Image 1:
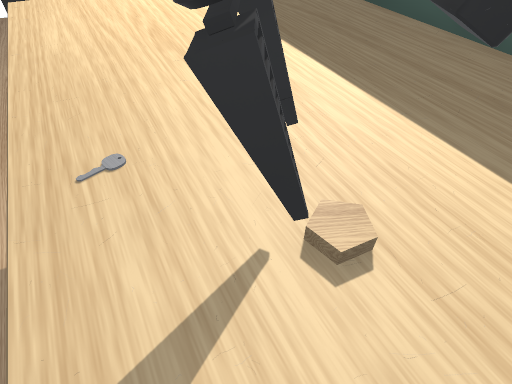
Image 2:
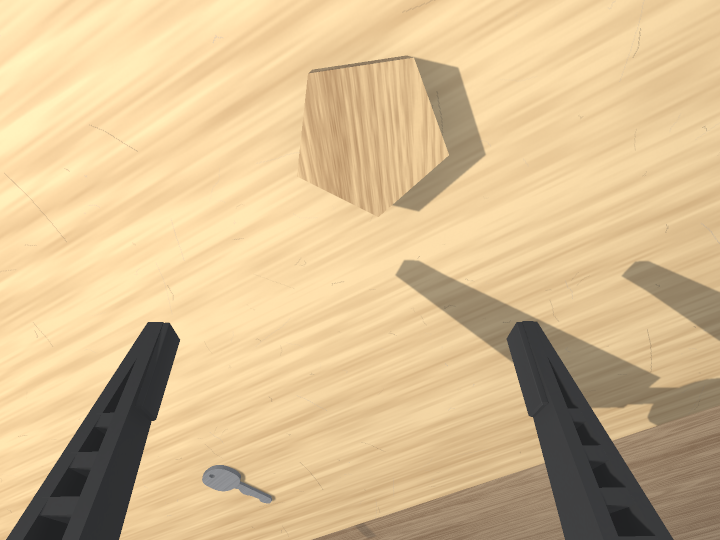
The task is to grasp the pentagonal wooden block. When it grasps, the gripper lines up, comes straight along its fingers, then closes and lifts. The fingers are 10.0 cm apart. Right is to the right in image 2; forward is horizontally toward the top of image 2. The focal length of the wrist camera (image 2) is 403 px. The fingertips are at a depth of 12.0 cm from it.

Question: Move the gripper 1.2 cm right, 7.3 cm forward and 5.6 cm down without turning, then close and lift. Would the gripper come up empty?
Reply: Yes.

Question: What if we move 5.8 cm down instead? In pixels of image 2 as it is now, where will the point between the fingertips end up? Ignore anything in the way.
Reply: (345, 243)

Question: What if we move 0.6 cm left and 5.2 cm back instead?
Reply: (331, 443)

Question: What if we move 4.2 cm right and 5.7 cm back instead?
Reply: (460, 448)

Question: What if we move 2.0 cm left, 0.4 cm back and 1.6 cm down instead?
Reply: (286, 312)
